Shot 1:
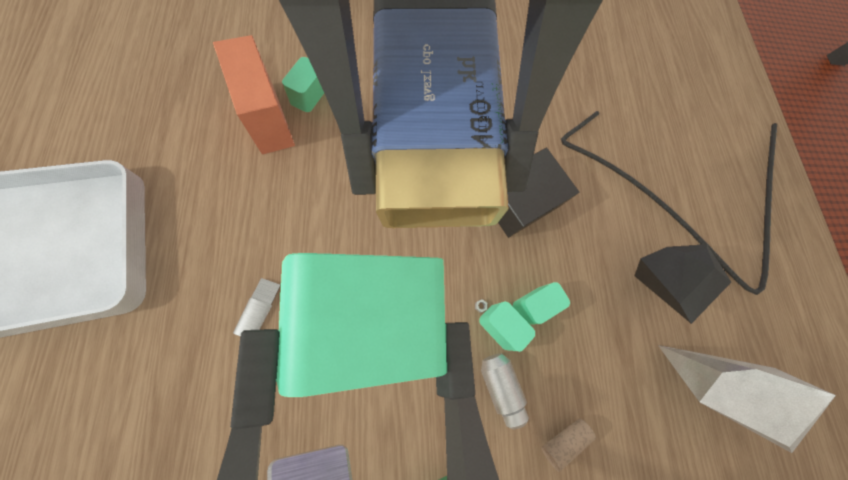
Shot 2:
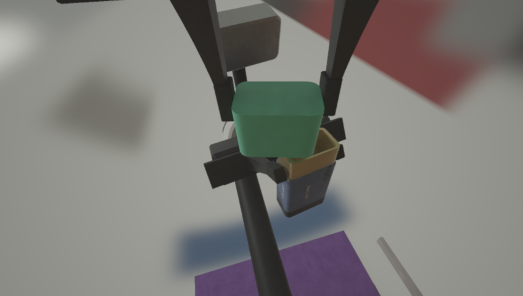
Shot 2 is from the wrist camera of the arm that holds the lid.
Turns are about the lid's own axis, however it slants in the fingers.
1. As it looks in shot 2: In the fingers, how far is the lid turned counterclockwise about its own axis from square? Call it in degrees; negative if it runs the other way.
-4.3

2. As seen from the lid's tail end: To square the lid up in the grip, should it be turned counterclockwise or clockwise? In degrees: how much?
Counterclockwise, 4.3 degrees
